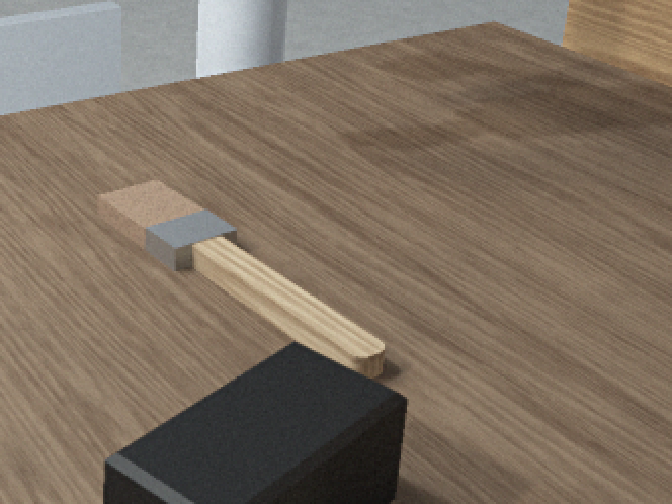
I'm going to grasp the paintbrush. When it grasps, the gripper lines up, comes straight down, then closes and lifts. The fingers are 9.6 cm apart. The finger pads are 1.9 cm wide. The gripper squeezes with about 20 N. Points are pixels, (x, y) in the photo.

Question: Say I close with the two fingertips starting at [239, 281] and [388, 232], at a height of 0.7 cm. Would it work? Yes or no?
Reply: No
